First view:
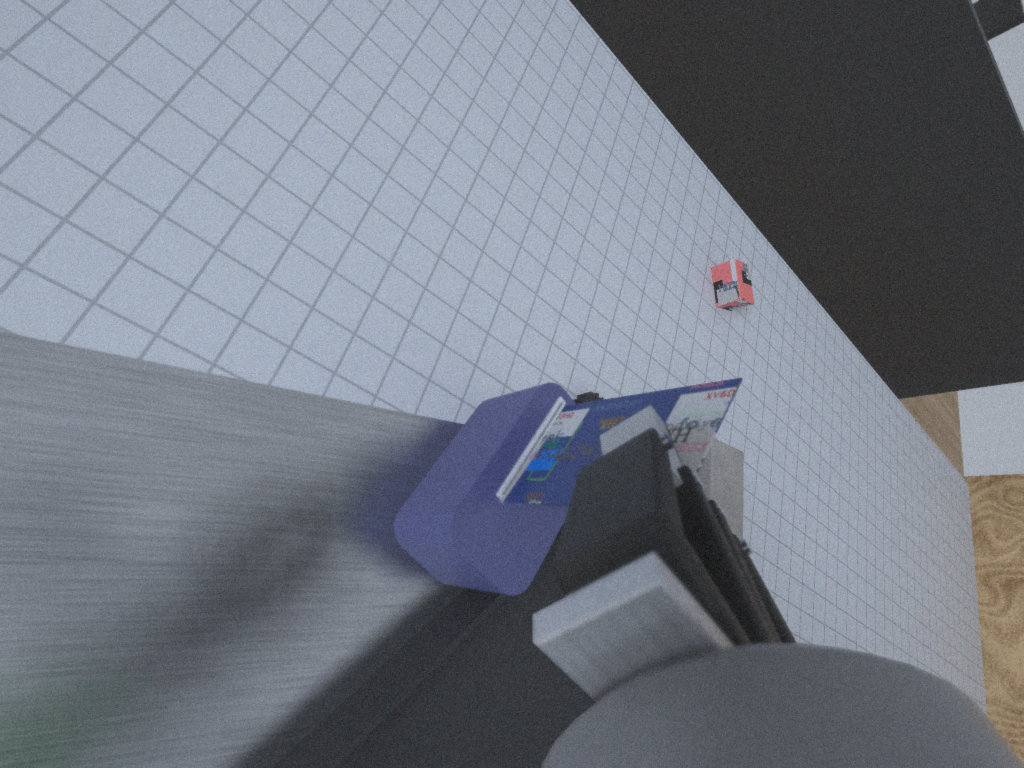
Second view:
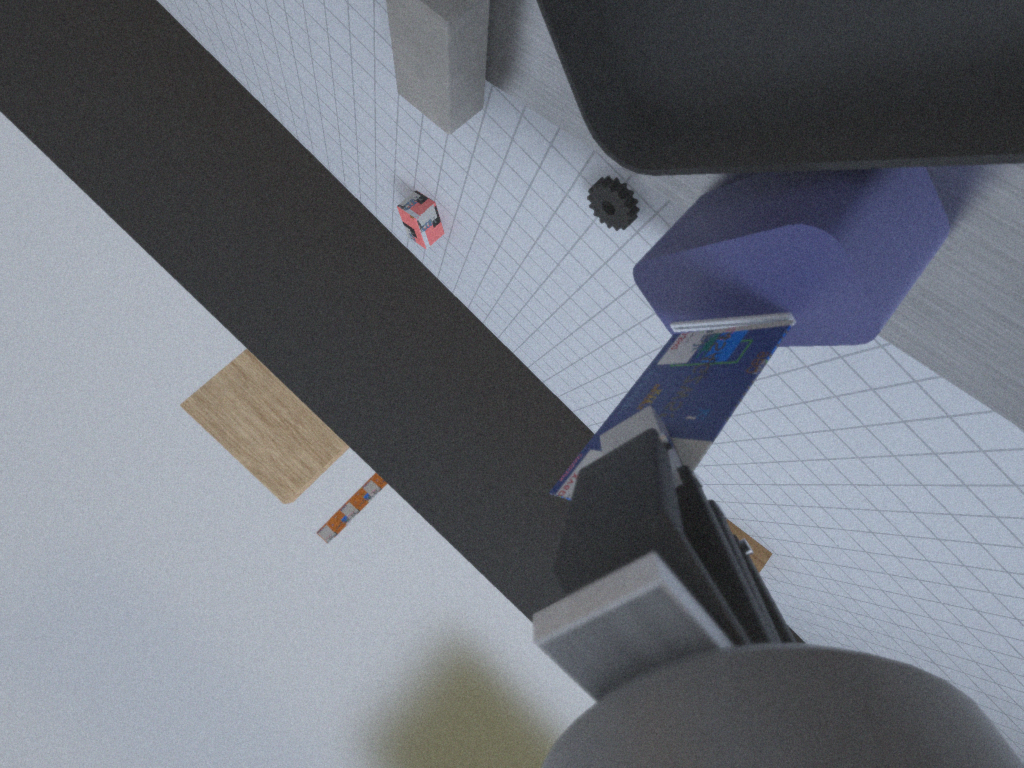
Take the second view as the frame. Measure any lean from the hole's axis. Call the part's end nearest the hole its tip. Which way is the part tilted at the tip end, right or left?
Left

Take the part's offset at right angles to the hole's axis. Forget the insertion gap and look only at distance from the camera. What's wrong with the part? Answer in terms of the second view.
Too close to the camera.

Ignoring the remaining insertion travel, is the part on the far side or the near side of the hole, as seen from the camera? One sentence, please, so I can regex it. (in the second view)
It is on the near side.

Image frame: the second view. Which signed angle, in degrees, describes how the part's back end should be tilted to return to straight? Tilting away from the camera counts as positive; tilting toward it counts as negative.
+3°

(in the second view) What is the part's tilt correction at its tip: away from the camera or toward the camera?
The tip needs 3° toward the camera.

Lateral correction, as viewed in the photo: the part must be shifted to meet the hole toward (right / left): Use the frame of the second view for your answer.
Left

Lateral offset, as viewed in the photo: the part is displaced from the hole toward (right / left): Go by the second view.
Right

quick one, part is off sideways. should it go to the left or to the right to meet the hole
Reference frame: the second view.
to the left
